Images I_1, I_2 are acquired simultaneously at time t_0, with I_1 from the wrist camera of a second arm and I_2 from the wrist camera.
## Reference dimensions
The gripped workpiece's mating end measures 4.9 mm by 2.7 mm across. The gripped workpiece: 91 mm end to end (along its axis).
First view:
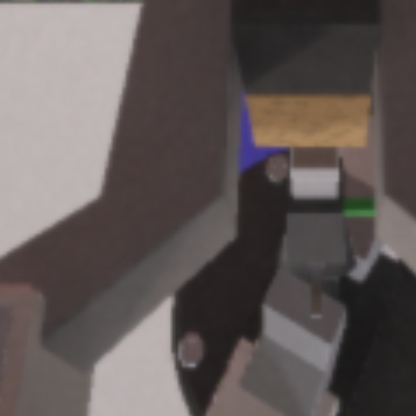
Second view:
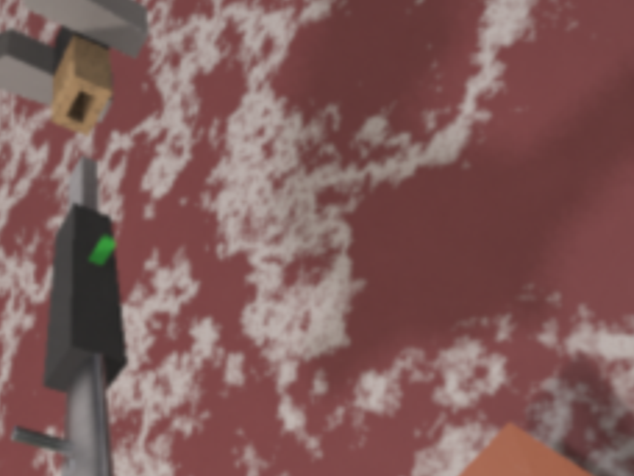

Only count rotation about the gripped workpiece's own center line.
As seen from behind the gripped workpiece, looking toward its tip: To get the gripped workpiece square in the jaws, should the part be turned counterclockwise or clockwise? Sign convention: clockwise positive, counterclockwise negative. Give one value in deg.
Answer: -27
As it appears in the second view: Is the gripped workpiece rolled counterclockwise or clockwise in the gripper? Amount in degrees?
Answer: Clockwise, 27°
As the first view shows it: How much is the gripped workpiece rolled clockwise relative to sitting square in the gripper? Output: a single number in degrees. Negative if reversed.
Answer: -27
